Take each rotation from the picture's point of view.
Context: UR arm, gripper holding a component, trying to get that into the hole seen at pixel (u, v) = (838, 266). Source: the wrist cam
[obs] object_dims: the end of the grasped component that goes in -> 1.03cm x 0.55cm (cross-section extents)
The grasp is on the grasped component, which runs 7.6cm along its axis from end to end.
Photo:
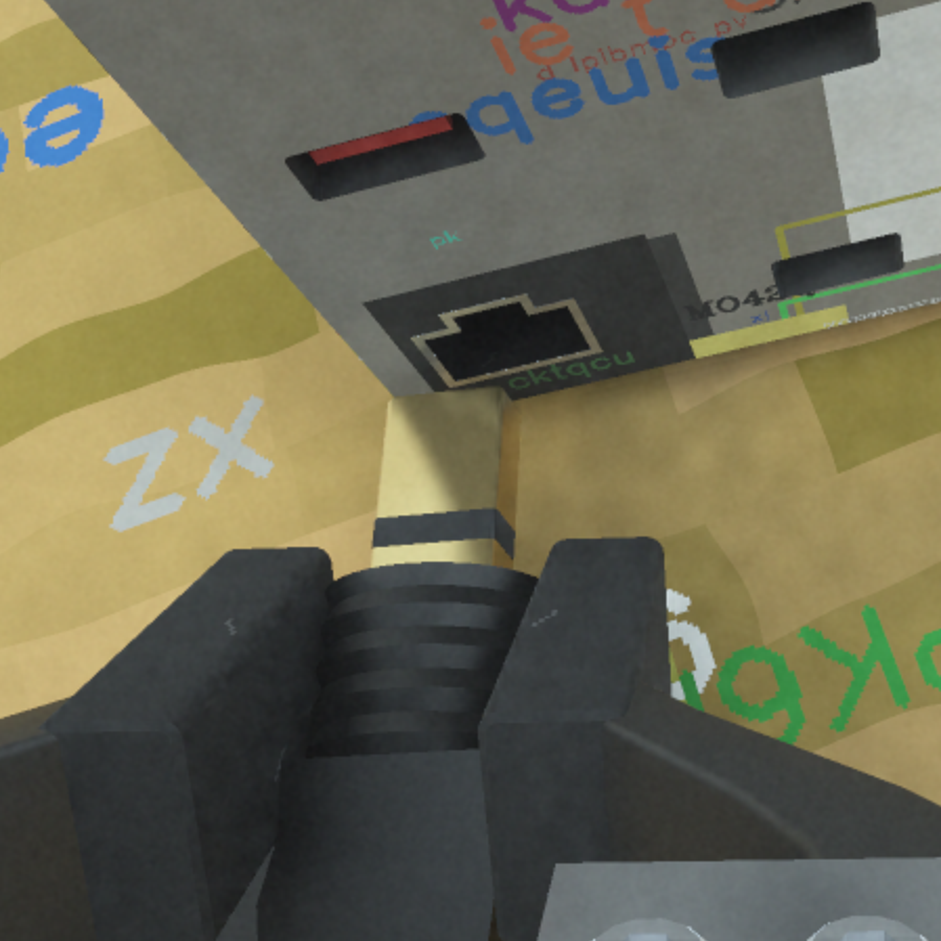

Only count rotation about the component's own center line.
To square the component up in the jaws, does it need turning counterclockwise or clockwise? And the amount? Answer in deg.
Clockwise, 7°
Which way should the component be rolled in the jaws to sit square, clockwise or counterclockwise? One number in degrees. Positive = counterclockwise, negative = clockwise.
-7
